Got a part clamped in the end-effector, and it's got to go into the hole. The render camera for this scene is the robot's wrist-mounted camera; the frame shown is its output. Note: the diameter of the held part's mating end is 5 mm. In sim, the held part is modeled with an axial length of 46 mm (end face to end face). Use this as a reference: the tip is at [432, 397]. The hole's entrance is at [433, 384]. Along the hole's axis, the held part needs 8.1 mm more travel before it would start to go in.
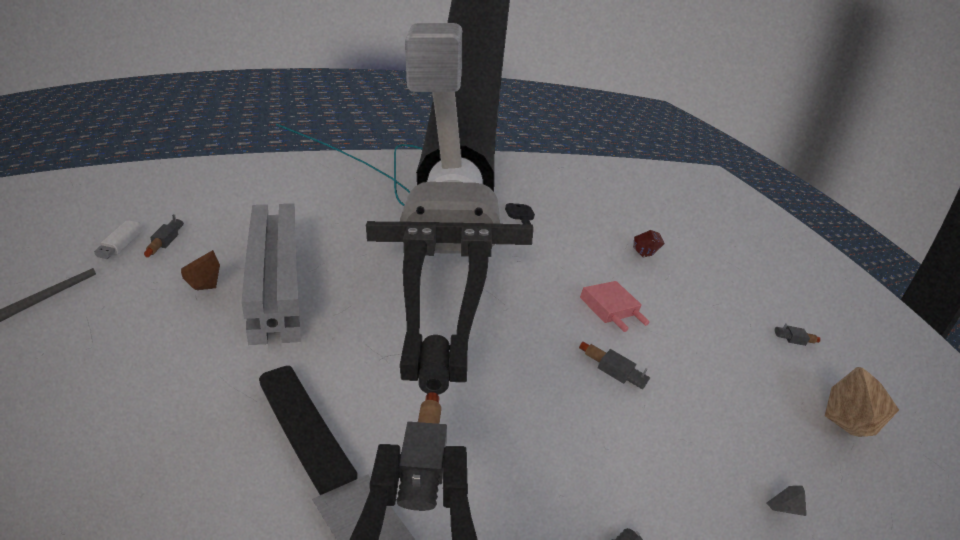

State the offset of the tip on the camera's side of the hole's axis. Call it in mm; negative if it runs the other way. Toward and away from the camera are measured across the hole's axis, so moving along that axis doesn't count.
1.5
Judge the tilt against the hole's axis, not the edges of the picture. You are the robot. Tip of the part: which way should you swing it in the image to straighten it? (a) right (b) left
b
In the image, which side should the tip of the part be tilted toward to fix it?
Left
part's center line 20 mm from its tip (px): [426, 438]
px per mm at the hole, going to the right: 2.7
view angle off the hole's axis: 43°
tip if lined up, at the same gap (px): [432, 400]
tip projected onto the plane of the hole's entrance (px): [433, 381]
